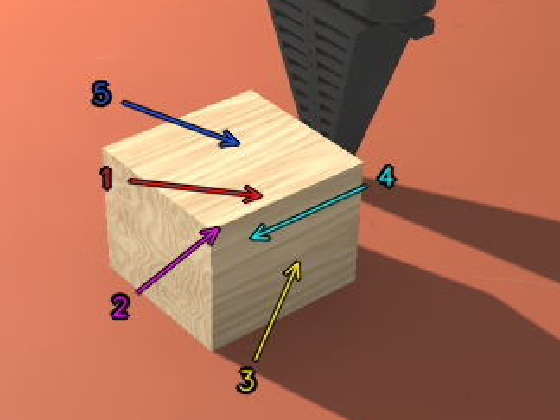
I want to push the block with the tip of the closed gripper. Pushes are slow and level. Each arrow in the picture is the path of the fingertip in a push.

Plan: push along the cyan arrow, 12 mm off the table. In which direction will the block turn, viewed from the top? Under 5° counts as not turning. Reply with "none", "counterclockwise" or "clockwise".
none
